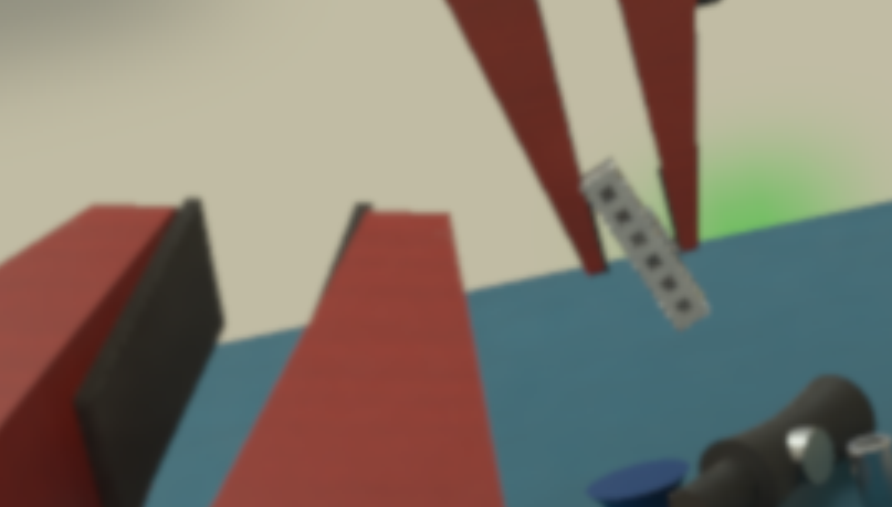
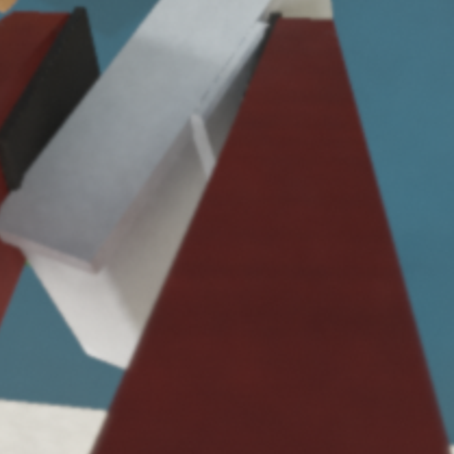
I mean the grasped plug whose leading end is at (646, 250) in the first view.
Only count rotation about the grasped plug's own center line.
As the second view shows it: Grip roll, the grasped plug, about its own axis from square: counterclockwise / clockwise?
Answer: clockwise
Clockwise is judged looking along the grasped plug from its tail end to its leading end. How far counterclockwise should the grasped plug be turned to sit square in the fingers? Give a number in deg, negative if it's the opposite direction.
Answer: 20
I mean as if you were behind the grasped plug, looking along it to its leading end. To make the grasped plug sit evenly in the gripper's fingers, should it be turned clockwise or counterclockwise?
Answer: counterclockwise
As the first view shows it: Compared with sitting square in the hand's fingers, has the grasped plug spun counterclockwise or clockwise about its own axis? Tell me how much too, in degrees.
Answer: counterclockwise, 20°
